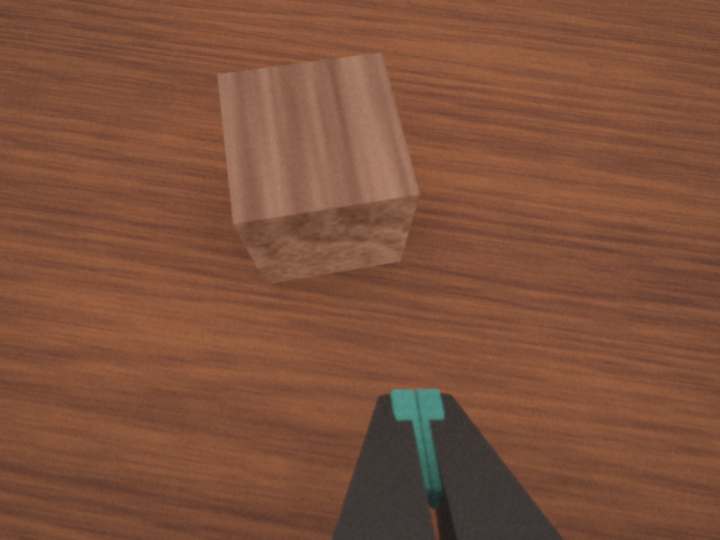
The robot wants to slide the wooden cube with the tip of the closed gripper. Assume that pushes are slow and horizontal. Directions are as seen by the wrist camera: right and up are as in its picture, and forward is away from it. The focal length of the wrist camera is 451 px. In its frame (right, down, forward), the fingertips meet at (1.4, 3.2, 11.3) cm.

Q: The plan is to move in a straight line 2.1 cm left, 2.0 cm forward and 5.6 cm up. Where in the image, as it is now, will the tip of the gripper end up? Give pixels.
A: (333, 189)

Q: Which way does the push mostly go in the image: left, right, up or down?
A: up

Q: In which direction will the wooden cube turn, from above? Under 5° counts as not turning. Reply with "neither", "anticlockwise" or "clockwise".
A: neither

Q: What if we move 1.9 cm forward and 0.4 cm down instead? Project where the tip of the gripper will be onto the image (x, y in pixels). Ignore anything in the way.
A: (406, 392)

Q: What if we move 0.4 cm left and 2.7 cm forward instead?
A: (391, 373)

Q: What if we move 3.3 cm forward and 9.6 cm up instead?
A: (401, 71)

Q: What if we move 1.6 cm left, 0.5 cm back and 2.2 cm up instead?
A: (350, 312)
